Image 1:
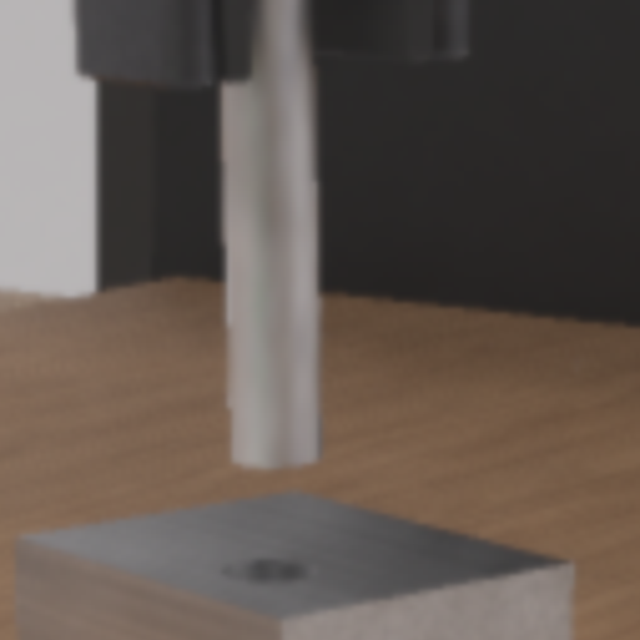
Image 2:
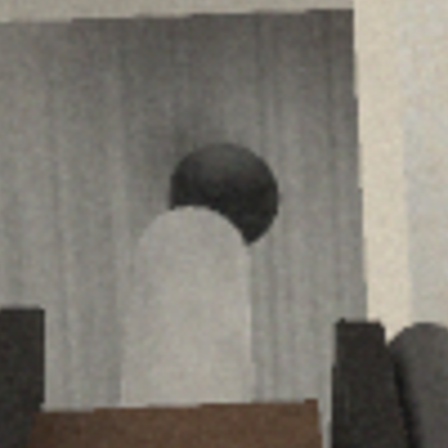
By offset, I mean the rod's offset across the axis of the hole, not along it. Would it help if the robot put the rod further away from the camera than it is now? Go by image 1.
No
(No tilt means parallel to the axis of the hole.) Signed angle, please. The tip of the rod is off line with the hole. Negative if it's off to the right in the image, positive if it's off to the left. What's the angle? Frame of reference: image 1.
-2.3°
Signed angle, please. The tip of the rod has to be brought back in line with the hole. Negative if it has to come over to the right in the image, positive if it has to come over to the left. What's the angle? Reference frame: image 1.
2.3°
